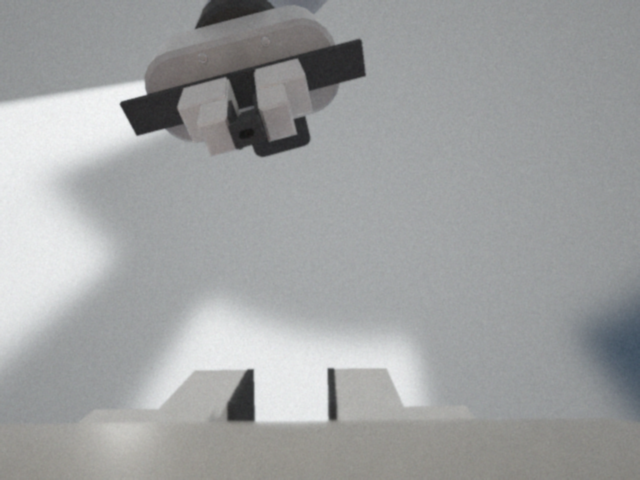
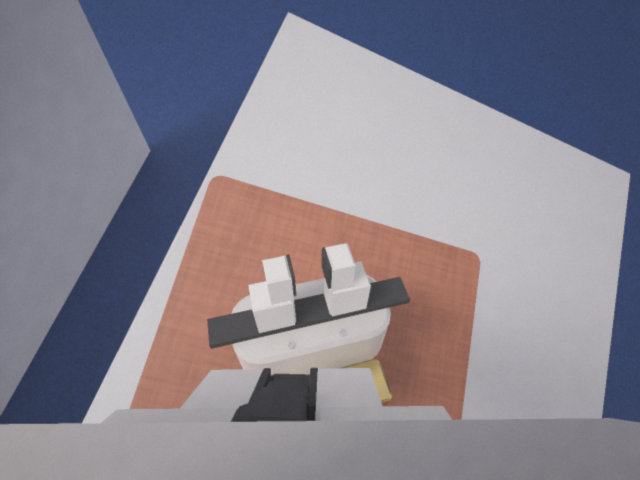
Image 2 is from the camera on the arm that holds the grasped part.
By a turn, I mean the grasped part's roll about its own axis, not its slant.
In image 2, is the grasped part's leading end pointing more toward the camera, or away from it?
away
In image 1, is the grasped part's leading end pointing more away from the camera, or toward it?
toward
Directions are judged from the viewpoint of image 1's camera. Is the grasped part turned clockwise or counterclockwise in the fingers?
counterclockwise
